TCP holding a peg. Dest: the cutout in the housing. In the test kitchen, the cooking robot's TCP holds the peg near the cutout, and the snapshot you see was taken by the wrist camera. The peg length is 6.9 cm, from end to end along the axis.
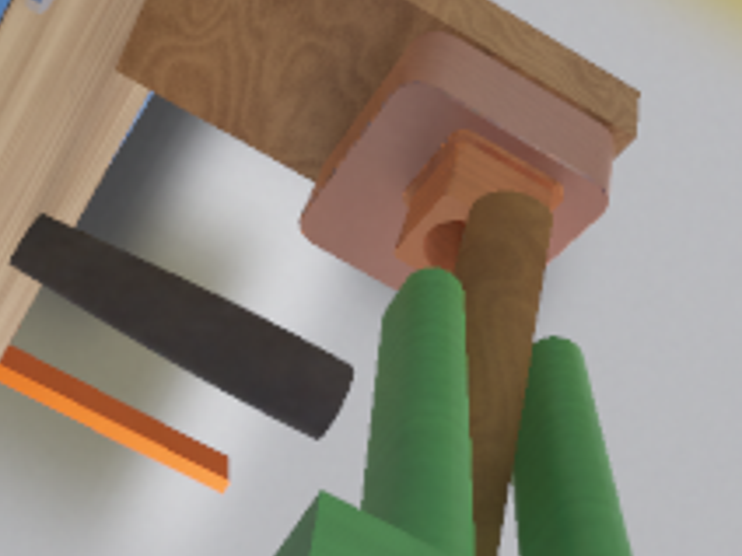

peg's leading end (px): (512, 223)
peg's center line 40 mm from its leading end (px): (472, 412)
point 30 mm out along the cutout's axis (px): (434, 378)
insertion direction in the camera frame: [0.23, -0.58, 0.78]
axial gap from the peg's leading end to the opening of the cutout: 5.8 mm
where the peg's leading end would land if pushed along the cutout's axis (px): (516, 201)
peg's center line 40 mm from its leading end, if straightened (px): (472, 412)
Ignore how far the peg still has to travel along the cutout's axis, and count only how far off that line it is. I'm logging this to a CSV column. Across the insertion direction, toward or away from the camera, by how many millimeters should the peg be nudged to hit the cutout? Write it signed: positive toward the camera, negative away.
-17.8
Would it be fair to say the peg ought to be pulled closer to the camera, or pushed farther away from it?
pushed
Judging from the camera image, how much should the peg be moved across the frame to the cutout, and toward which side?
7.2 mm toward the left
